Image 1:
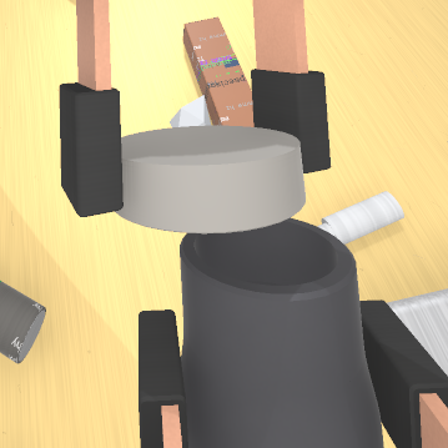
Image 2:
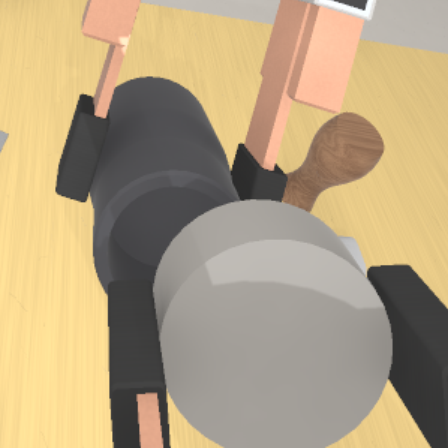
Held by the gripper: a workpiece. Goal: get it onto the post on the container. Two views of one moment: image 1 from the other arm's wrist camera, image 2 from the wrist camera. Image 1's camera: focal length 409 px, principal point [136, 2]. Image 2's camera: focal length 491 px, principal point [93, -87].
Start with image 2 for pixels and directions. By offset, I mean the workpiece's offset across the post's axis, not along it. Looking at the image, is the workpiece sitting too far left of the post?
No
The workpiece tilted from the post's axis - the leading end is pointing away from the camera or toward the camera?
toward
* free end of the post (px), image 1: [262, 245]
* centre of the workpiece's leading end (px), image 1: [203, 194]
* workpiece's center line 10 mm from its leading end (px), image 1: [200, 150]
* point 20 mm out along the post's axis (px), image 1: [256, 162]
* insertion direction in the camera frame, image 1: [0.04, 0.99, -0.10]
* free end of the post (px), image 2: [174, 252]
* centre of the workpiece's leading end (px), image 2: [255, 297]
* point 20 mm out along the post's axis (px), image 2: [189, 321]
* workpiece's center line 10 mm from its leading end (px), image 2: [271, 340]
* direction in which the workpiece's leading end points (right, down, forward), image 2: [0.01, -0.06, 1.00]
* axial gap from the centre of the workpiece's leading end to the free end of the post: 14.9 mm
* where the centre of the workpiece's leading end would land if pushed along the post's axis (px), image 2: [236, 249]
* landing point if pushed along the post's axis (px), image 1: [207, 260]
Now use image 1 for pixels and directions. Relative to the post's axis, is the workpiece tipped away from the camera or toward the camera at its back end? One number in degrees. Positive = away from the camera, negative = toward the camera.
2
